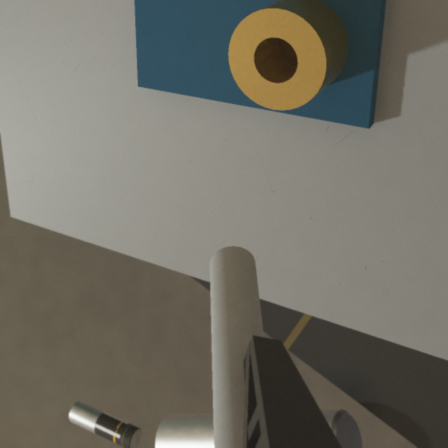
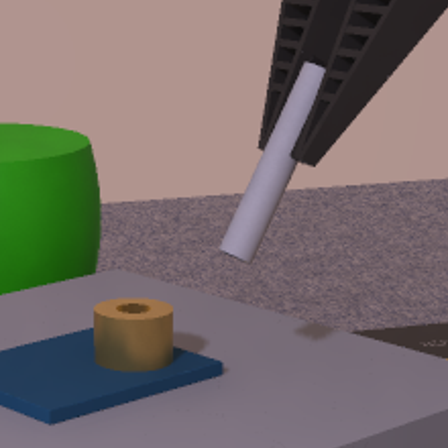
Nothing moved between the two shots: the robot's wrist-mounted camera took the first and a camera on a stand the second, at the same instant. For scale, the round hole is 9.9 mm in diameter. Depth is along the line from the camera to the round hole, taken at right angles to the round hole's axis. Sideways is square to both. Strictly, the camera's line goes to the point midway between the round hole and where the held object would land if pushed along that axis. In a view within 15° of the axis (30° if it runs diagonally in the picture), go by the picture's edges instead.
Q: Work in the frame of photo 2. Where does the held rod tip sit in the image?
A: (234, 257)
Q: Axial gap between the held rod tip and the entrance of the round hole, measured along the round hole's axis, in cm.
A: 2.13 cm
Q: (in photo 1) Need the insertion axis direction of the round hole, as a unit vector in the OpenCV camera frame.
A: [0.51, -0.33, 0.80]
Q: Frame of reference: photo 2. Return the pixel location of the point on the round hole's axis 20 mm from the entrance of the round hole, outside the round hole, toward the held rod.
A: (133, 237)
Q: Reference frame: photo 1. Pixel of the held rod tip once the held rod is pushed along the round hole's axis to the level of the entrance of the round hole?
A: (273, 217)
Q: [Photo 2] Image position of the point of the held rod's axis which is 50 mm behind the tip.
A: (314, 83)
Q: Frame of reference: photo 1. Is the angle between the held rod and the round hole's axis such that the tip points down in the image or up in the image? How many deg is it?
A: Up, 26°
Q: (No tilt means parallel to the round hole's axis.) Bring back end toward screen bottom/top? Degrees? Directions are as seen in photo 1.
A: Toward screen top, 26°
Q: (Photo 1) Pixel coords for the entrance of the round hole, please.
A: (275, 60)
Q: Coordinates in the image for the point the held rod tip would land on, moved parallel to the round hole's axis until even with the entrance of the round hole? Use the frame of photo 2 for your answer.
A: (234, 336)
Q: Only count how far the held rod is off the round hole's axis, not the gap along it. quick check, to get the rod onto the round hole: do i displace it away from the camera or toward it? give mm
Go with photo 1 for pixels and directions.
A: toward the camera, 27.6 mm
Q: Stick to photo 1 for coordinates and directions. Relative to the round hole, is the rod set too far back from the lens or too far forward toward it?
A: Too far back from the lens, 27.6 mm.
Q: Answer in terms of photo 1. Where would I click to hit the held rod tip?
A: (232, 264)
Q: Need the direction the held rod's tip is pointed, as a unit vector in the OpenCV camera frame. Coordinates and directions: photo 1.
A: [0.03, -0.47, 0.88]
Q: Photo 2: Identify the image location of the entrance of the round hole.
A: (133, 308)
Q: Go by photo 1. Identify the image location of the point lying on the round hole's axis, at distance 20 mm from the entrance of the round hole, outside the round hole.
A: (233, 88)
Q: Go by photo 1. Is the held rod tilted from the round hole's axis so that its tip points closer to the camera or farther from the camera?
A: Farther
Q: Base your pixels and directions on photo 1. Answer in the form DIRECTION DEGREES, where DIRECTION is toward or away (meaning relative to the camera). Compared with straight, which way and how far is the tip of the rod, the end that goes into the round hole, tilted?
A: away 15
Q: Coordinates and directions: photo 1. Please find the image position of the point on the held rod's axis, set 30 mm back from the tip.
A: (240, 384)
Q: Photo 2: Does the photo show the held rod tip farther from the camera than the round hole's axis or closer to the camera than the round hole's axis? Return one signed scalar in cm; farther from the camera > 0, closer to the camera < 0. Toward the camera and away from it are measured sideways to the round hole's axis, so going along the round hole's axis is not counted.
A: -2.59
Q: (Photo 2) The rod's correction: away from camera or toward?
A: Away from the camera.
